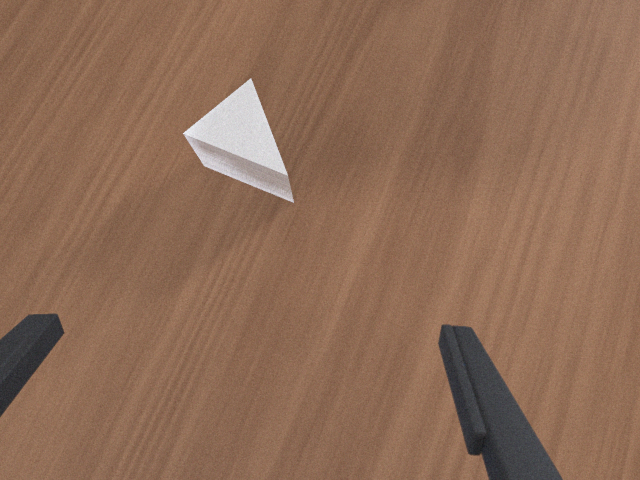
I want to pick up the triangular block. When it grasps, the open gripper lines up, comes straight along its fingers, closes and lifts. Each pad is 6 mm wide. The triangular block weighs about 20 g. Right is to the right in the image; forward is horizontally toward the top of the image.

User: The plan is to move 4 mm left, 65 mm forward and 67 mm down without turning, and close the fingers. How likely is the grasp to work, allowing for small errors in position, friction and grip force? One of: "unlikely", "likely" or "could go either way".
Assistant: could go either way

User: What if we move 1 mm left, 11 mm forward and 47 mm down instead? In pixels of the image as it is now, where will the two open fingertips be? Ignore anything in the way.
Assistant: (139, 298) and (400, 305)

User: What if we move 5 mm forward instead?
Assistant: (65, 302) and (438, 312)
